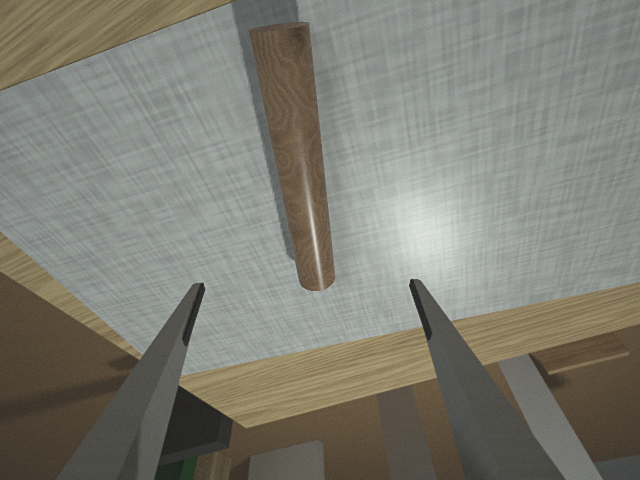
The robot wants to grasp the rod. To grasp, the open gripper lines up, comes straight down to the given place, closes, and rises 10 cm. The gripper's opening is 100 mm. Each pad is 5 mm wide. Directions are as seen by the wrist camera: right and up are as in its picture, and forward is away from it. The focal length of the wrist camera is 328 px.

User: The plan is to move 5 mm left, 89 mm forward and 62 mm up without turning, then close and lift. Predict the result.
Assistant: It's held firmly, and lifts cleanly.
